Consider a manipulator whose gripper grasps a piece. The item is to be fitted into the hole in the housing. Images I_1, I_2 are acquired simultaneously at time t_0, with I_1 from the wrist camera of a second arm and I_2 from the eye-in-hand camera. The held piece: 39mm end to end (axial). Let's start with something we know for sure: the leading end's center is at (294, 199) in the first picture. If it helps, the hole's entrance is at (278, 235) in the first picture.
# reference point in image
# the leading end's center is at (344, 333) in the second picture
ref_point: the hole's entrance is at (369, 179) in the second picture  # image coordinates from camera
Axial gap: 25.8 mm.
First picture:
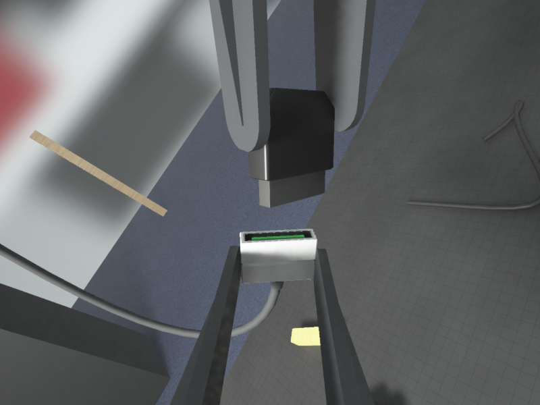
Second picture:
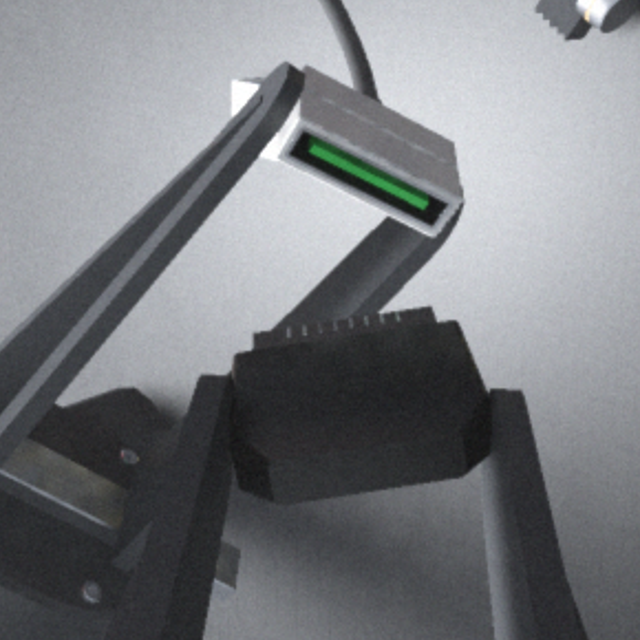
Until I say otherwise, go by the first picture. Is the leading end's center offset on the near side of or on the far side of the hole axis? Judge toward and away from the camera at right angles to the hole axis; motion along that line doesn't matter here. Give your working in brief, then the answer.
The first picture: leading end at (294, 199), hole at (278, 235)
The second picture: leading end at (344, 333), hole at (369, 179)
Let g be the gap along the axis, d the offset away from the first picture's camera, and s the offset to the right in the first picture
s ≈ 6.1 mm
In the first picture it looks 13.9 mm out along the axis: 0.84 g + 0.55 d - 0.01 s = 13.9
In the second picture it looks 25.5 mm out along the axis: 0.5 g - 0.66 d + 0.56 s = 25.5
Solving: g = 25.8 mm, d = -13.9 mm
Answer: near side
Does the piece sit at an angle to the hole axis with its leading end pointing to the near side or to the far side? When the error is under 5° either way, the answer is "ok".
near side
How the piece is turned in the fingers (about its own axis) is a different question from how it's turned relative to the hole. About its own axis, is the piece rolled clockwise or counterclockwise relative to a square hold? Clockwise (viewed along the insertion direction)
counterclockwise
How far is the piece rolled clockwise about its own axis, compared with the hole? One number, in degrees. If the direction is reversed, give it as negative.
-37
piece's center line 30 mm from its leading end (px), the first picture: (294, 116)
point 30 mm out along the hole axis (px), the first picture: (279, 174)
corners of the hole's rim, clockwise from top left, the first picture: (244, 233), (309, 230), (312, 237), (244, 241)
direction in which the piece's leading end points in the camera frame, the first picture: [0.02, 0.97, 0.25]
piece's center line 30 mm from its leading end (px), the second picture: (361, 432)
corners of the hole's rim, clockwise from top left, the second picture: (303, 129), (449, 204), (432, 227), (287, 155)
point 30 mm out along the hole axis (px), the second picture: (369, 276)
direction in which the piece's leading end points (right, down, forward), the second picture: [-0.07, -0.34, 0.94]
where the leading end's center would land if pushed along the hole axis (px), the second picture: (346, 246)
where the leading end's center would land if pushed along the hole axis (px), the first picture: (291, 254)
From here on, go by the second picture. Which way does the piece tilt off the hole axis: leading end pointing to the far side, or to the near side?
far side
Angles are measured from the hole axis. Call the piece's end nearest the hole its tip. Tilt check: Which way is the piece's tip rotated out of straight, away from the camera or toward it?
The tip is rotated 11° away from the camera.
